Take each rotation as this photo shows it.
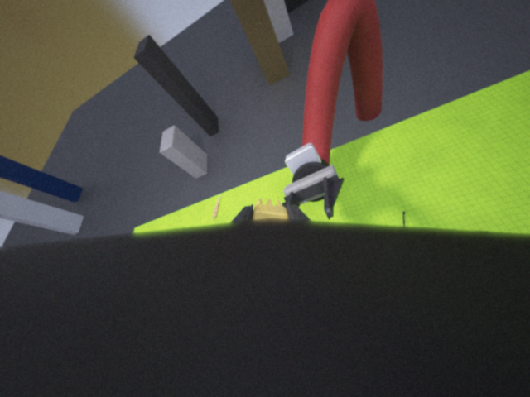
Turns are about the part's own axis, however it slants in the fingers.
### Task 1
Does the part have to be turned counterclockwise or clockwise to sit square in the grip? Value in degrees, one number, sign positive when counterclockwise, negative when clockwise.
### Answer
+8
